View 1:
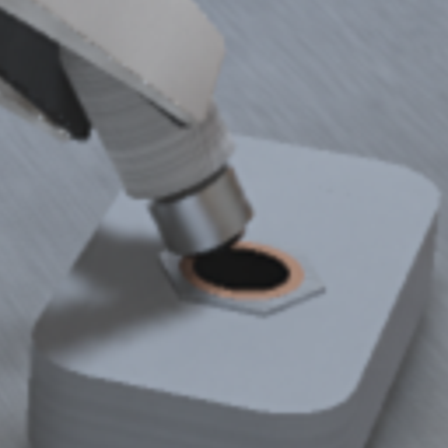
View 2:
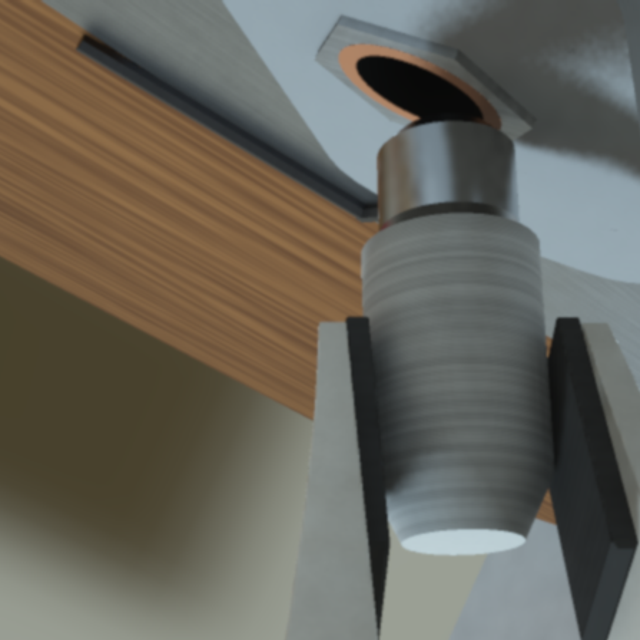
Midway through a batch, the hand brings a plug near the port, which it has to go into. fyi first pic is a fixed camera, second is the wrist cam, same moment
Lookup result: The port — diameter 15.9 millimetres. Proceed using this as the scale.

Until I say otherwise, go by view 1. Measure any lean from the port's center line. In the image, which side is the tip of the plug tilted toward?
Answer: Right
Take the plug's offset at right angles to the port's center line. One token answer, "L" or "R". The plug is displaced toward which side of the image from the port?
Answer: L
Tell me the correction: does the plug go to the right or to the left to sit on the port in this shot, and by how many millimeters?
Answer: To the right, 4.4 millimeters
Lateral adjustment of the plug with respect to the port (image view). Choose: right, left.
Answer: Right
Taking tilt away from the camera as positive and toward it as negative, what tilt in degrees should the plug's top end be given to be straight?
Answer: -3°
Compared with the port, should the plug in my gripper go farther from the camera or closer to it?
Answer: It should go closer to the camera.
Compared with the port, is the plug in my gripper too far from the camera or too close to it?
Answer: It's too far from the camera.
